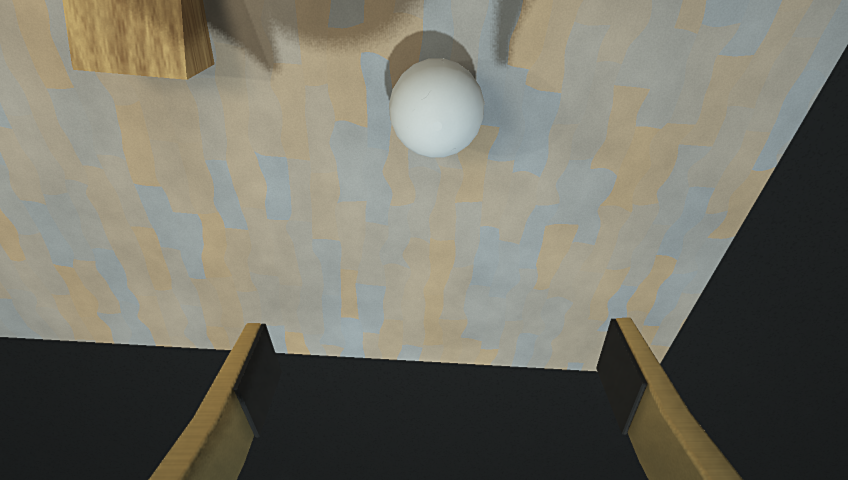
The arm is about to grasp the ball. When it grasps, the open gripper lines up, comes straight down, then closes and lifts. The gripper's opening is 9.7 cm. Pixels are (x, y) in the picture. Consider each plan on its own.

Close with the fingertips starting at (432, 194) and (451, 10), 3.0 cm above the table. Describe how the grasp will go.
It's held firmly, and lifts cleanly.

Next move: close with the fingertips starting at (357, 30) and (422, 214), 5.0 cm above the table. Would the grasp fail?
Yes.

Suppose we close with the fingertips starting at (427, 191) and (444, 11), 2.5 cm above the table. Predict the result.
It's held firmly, and lifts cleanly.

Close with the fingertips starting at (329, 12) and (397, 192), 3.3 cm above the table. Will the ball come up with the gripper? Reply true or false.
false

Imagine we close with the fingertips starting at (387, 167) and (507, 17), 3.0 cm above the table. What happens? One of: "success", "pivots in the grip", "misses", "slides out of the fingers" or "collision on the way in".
success
